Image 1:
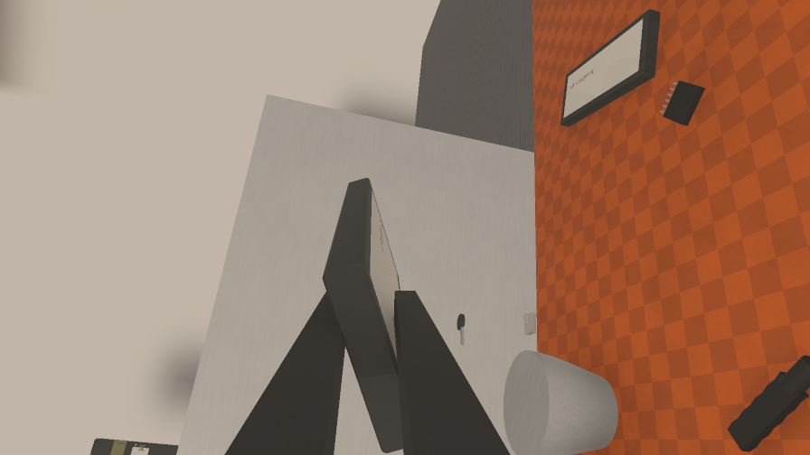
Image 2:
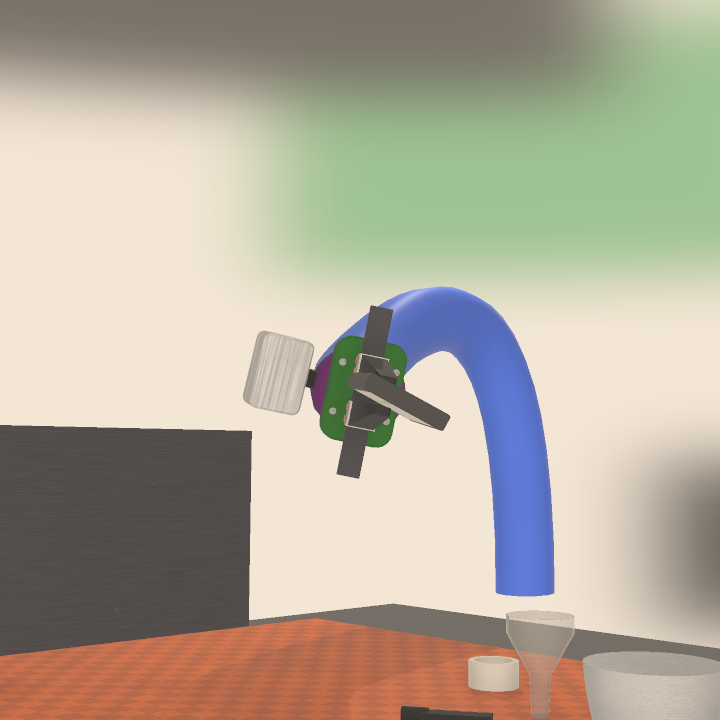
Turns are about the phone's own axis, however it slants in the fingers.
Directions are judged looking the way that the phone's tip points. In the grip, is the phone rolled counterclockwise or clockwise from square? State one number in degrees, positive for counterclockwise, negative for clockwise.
17
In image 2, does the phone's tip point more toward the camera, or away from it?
Toward
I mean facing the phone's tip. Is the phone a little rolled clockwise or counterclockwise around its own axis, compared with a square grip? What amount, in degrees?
Clockwise, 17 deg
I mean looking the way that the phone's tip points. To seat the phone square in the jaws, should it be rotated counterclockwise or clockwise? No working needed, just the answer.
Clockwise
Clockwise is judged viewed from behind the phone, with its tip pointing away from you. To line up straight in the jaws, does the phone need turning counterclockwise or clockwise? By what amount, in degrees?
Clockwise, 17 deg
